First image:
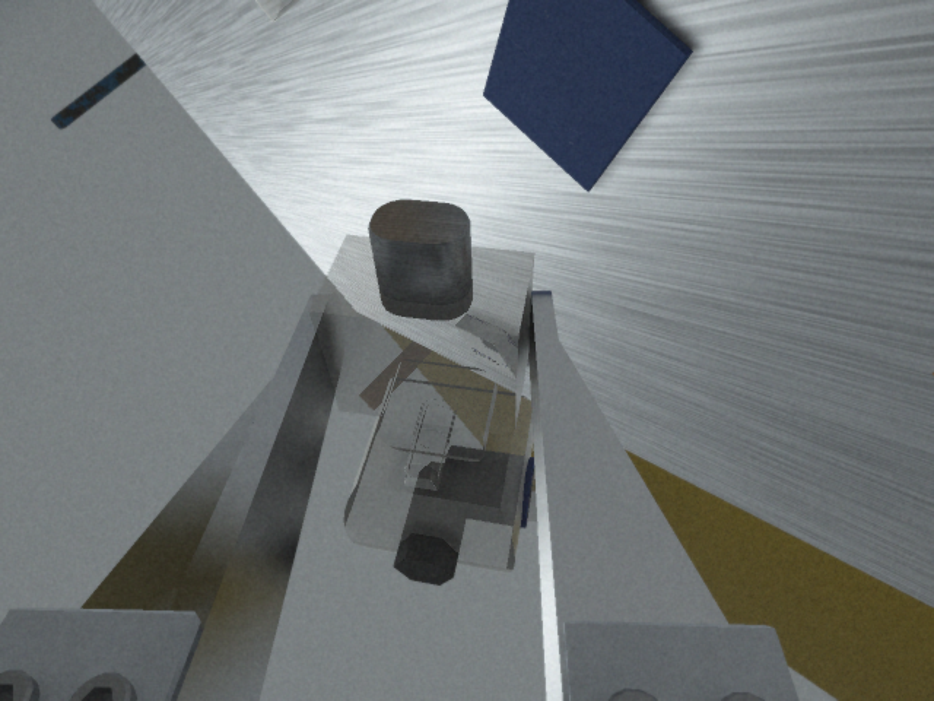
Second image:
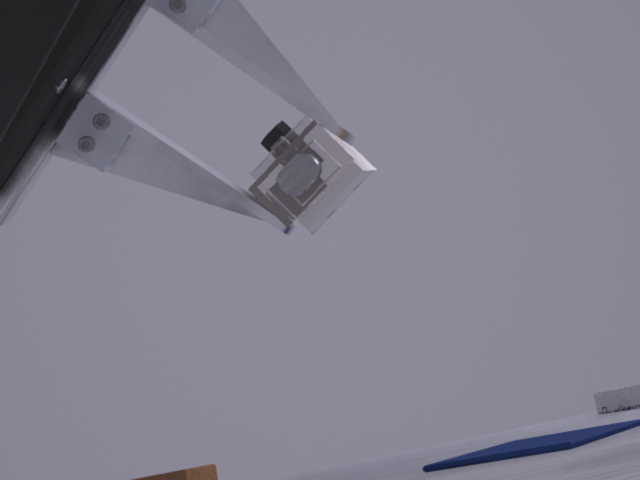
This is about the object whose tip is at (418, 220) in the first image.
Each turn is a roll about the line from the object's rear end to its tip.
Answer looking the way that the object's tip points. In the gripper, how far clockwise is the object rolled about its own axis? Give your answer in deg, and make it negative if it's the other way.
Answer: -9
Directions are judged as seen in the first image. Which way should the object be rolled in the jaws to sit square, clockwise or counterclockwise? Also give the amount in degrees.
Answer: 9 degrees counterclockwise
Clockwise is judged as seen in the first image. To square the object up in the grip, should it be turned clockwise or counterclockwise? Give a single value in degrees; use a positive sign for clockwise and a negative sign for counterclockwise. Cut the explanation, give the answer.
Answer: -9
